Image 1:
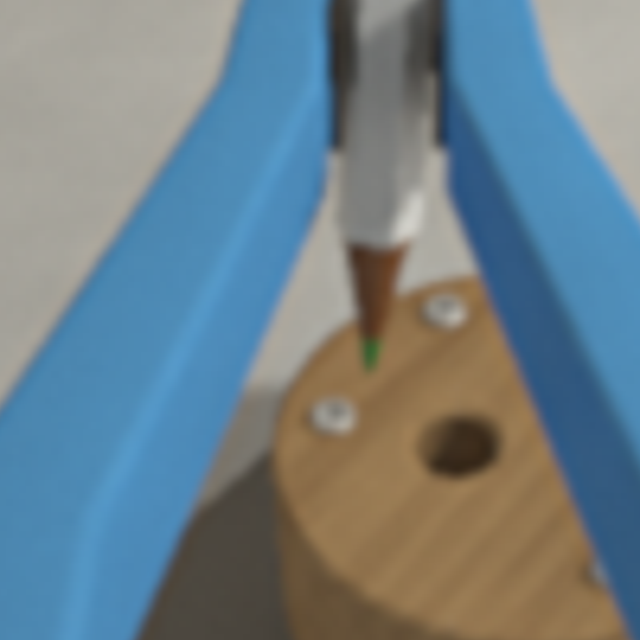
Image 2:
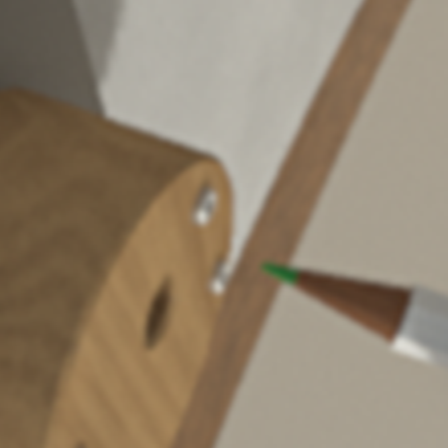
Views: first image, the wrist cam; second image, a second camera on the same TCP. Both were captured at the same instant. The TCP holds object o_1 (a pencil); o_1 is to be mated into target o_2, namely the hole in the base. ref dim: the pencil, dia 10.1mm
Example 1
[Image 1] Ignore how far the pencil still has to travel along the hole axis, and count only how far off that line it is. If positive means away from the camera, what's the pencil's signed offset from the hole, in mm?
+1.9 mm
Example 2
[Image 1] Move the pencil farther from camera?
No
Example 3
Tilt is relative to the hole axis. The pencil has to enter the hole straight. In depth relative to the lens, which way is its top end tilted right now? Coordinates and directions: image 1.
Away from the lens
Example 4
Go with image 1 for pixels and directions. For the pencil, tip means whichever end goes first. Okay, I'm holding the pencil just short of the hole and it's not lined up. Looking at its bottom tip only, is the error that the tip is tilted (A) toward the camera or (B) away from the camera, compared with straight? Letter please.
A
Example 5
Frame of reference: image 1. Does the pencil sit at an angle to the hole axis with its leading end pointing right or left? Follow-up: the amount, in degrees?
3° left
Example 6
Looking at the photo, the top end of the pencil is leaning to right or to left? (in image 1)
right
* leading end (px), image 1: (369,370)
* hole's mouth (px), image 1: (455,442)
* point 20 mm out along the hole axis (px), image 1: (458,339)
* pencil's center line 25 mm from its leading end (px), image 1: (378,202)
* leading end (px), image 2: (261,264)
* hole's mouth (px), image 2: (163,308)
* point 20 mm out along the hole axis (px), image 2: (287,355)
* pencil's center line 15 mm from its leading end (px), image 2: (358,300)
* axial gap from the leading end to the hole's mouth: 12.1 mm
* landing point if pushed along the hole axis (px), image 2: (186,237)
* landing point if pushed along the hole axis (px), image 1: (370,430)
